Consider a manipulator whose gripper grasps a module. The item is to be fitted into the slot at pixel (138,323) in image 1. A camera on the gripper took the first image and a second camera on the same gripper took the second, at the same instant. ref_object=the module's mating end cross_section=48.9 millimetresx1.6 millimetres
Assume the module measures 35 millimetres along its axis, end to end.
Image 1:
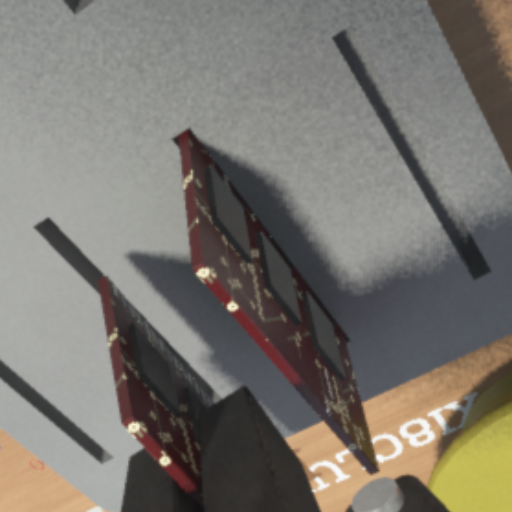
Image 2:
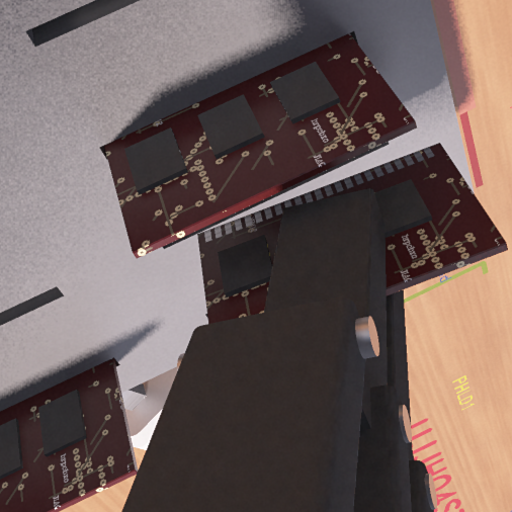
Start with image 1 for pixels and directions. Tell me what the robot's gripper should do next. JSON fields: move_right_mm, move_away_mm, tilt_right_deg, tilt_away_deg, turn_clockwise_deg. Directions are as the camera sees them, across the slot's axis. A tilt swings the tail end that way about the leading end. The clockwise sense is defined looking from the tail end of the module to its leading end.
{"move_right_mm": -8.1, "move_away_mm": -3.9, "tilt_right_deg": -6, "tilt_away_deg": 10, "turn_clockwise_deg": -1}
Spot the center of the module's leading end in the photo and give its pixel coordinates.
[191, 383]
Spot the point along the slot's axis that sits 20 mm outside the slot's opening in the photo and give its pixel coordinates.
[141, 411]
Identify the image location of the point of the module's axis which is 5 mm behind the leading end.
[196, 401]
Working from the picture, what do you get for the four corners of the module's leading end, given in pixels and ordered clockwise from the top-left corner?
[99, 282], [108, 276], [269, 468], [261, 472]
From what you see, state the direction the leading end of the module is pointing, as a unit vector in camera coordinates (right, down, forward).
[-0.14, -0.57, 0.81]
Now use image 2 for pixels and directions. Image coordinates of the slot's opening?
[275, 191]
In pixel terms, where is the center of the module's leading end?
[319, 191]
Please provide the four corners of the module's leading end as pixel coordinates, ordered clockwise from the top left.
[199, 232], [437, 142], [439, 149], [203, 239]
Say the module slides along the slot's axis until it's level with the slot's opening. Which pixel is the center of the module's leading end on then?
[302, 158]
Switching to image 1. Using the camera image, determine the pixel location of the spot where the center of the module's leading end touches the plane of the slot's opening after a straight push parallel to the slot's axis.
[187, 337]
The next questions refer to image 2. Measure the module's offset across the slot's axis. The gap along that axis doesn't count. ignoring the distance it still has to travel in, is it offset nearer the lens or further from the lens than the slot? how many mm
nearer the lens, 4.4 mm
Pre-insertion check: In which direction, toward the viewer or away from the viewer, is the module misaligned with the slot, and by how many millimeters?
Toward the viewer, 4.4 mm
